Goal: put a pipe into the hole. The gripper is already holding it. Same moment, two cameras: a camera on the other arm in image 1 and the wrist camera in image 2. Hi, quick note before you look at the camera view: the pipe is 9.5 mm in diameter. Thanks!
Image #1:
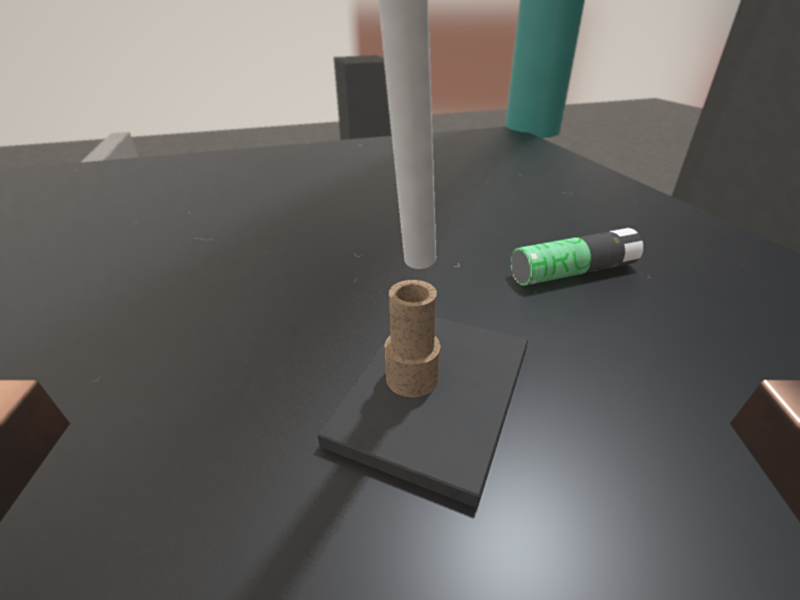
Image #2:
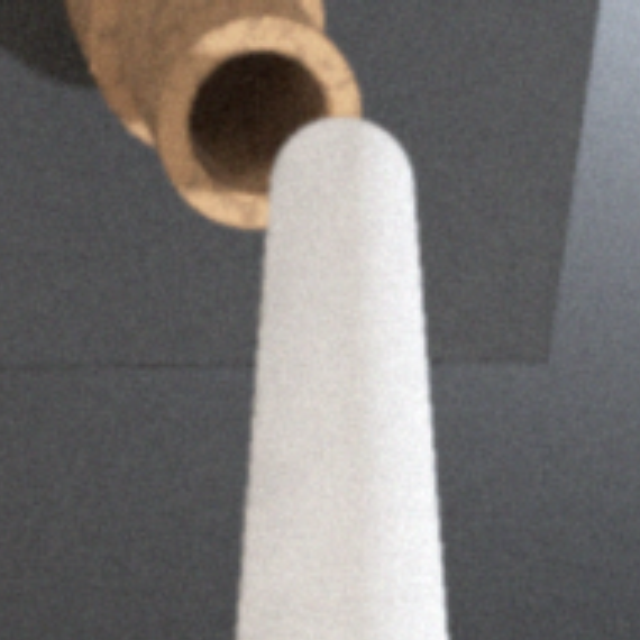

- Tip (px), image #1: (420, 258)
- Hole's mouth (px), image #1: (412, 292)
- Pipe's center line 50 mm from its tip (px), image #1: (408, 82)
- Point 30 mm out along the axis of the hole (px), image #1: (413, 198)
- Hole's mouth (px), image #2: (260, 125)
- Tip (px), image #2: (341, 189)
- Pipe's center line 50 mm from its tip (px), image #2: (341, 553)
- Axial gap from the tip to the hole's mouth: 10 mm
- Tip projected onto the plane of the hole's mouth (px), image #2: (309, 138)
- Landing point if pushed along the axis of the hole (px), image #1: (419, 287)
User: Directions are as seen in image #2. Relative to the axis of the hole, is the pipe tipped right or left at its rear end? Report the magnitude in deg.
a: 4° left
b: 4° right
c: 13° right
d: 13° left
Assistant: d
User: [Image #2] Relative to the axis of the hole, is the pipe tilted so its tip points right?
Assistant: Yes
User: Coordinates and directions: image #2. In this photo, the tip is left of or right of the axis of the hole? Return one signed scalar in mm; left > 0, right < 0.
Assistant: -3
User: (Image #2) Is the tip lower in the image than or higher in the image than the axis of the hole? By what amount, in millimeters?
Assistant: Lower, 1 mm
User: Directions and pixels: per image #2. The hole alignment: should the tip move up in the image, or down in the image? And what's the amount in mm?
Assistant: Up, 1 mm
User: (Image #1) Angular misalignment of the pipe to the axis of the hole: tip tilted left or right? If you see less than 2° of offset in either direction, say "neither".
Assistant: Right
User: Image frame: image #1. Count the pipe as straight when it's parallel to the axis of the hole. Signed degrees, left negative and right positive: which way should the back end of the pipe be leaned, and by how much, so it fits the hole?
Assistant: +4°
